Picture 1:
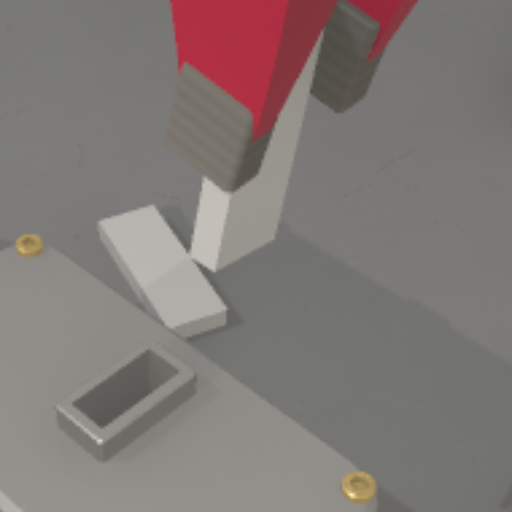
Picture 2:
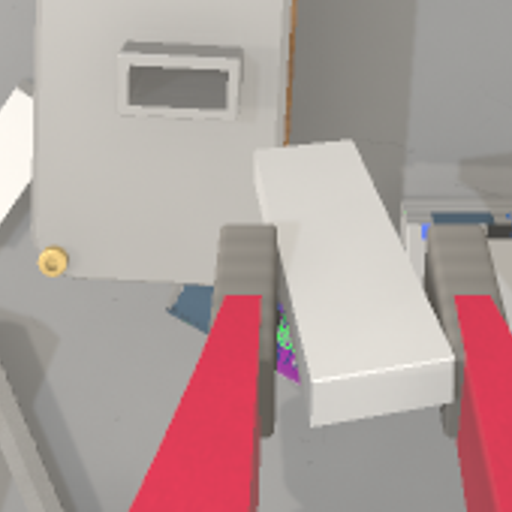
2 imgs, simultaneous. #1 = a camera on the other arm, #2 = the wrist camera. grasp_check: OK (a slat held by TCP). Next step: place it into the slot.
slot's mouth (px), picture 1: [126, 387]
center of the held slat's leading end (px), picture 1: [232, 248]
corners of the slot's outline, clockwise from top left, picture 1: [71, 403], [149, 348], [180, 371], [102, 429]
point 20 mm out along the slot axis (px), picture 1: [123, 306]
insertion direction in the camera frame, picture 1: [0.03, 0.71, 0.71]
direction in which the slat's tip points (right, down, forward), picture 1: [-0.11, 0.79, 0.61]
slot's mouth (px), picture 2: [177, 88]
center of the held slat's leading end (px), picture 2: [303, 160]
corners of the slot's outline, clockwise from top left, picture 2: [128, 65], [228, 70], [226, 110], [127, 105]
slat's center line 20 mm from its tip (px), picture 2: [330, 238]
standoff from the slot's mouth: 19.0 mm
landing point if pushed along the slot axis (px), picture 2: [303, 104]
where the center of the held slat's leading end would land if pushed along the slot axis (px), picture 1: [228, 325]
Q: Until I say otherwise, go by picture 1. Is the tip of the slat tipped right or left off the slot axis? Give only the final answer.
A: left
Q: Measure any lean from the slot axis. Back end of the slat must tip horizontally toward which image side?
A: Left
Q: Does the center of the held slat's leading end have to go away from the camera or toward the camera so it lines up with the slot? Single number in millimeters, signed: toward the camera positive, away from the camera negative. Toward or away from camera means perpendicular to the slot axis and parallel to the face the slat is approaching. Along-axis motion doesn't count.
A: 15.7
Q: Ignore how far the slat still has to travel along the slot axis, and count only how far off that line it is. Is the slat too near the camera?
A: No
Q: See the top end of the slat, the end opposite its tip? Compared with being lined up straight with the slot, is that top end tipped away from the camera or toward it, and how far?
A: Away from the camera, 8 degrees.
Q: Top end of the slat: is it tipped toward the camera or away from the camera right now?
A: away
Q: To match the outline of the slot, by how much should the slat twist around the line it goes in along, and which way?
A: Clockwise, 3°.
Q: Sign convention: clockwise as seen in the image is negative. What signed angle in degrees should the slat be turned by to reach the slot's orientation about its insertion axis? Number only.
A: -3
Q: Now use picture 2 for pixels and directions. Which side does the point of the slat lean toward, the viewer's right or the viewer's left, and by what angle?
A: The viewer's left, 11°
